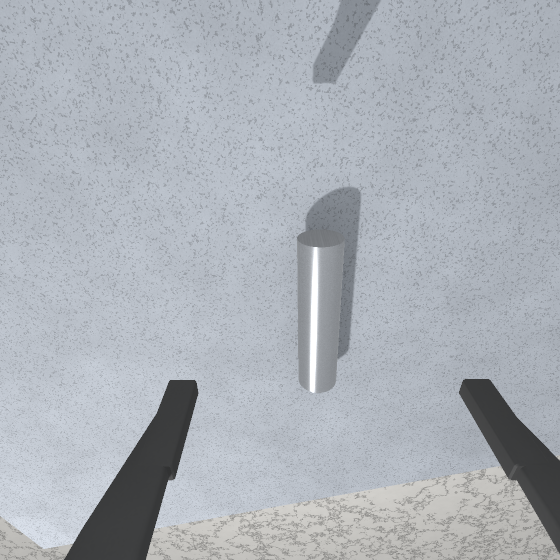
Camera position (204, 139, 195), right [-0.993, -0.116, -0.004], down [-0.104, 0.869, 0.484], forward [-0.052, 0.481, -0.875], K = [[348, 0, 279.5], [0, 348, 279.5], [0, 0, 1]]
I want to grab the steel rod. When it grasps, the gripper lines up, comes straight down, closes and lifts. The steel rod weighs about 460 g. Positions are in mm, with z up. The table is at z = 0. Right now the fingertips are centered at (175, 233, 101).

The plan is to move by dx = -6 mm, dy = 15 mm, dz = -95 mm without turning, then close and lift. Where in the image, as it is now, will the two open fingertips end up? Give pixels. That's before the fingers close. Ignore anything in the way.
(238, 291) and (392, 290)

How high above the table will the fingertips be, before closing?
7 mm

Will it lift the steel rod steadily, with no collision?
Yes
